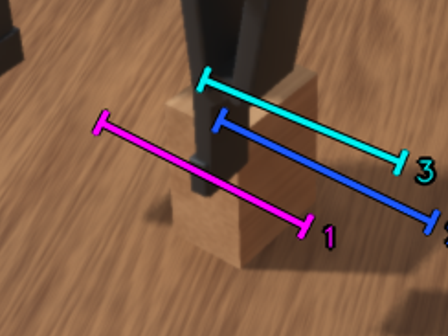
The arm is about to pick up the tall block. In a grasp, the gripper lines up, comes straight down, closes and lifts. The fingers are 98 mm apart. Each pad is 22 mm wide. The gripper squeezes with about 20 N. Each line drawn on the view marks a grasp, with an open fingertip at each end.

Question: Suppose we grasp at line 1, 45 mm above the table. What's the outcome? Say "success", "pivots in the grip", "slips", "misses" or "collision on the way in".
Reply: success
